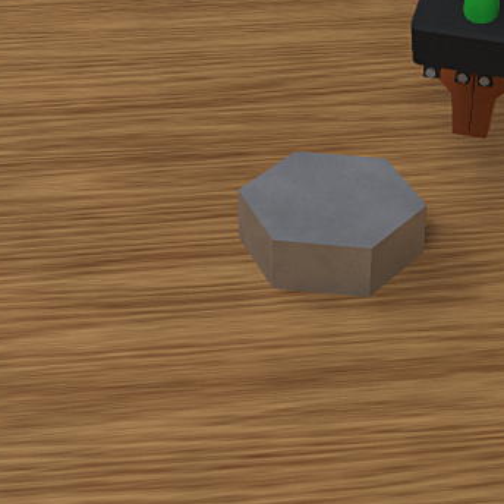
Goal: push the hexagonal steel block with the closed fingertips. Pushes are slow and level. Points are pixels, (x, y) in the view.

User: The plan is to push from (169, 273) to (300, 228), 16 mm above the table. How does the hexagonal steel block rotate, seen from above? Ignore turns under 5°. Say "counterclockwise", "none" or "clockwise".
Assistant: none
